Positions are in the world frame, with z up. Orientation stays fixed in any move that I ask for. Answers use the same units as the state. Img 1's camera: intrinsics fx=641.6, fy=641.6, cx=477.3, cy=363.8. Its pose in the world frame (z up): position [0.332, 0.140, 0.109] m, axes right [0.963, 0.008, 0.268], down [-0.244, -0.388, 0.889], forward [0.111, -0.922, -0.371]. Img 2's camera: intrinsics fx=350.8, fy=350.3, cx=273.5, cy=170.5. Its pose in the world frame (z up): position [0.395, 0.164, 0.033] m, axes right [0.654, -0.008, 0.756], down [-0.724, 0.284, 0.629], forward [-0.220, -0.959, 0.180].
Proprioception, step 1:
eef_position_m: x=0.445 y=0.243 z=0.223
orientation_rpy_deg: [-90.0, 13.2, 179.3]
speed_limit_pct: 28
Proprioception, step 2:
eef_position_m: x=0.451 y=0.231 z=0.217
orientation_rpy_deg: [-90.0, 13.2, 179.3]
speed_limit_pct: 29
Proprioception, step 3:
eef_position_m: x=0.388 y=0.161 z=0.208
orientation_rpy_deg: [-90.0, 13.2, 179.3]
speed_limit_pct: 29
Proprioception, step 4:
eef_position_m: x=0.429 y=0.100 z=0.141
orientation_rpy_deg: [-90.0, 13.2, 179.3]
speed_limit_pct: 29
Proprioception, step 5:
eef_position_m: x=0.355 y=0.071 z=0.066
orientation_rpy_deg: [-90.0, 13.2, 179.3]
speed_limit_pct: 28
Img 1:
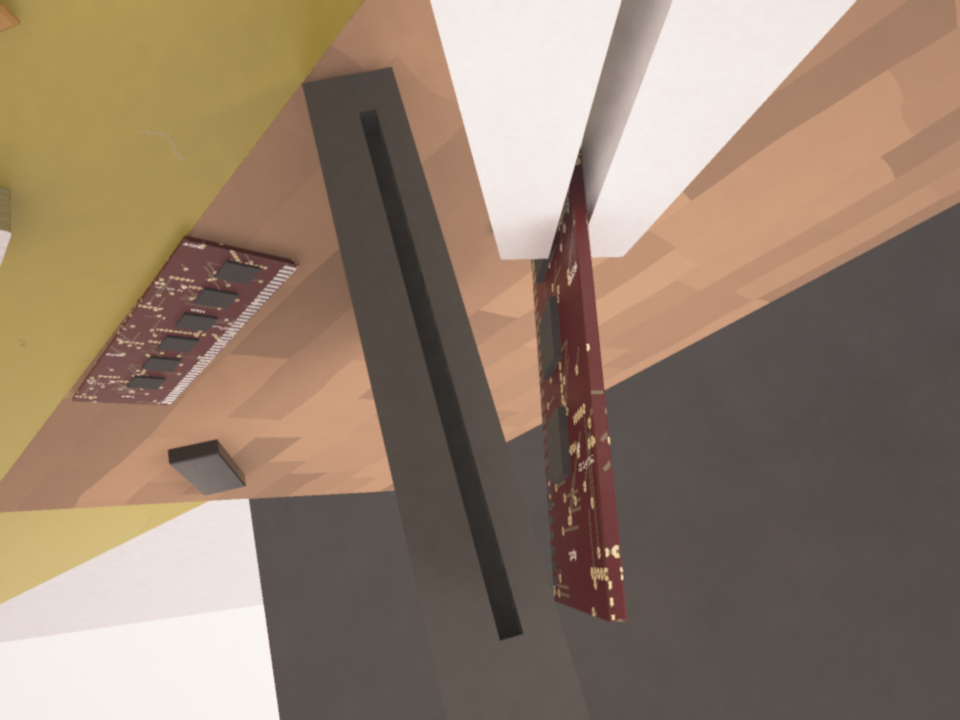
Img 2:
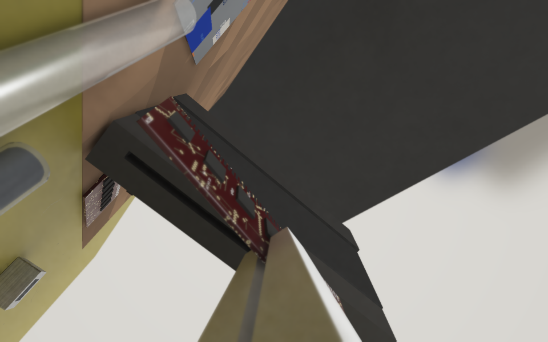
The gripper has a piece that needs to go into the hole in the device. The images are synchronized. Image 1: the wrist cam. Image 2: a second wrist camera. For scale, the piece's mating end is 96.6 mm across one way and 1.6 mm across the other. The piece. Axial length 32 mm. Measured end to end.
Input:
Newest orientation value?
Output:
[-90.0, 13.2, 179.3]
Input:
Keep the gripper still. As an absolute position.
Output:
x=0.355 y=0.071 z=0.066
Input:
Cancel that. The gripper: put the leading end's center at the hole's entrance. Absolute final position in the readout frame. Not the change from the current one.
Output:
x=0.336 y=0.063 z=0.066
